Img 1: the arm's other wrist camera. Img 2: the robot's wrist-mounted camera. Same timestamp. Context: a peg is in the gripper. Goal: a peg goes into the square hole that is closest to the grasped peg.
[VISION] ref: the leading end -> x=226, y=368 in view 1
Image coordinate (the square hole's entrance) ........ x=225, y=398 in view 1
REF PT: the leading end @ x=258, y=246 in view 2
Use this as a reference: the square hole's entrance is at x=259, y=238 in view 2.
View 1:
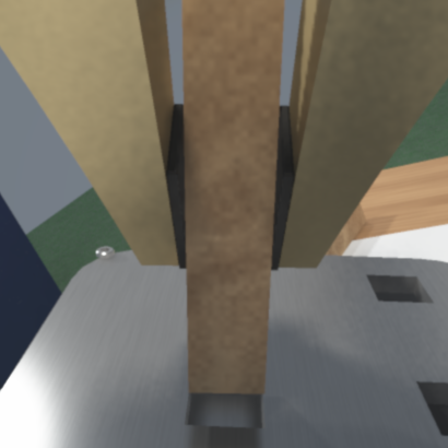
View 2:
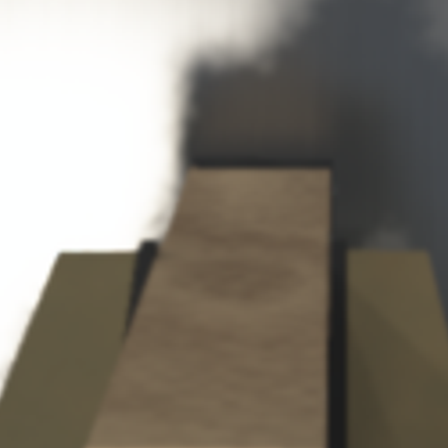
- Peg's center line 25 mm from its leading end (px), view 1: x=229, y=246
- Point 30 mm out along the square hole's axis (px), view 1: x=230, y=253
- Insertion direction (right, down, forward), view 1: [-0.03, 0.93, 0.35]
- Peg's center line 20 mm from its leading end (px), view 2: x=246, y=314
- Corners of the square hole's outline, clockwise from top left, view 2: x=189, y=156, x=335, y=159, x=331, y=321, x=182, y=319
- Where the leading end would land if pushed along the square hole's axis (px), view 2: x=260, y=230
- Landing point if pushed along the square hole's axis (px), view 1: x=226, y=395

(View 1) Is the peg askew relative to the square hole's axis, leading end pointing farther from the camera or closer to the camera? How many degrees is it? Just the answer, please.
1° farther

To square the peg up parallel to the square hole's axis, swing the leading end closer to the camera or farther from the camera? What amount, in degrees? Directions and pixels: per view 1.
1° closer

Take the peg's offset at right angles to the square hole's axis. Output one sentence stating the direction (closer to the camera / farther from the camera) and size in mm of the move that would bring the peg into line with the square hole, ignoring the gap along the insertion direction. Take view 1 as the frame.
Move it 1 mm closer to the camera.

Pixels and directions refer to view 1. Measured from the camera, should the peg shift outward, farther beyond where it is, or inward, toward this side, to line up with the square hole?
Inward

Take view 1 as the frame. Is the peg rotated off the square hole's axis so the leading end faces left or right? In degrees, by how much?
1° right

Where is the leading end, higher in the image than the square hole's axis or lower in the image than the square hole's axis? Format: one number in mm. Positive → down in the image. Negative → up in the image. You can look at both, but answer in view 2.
-1
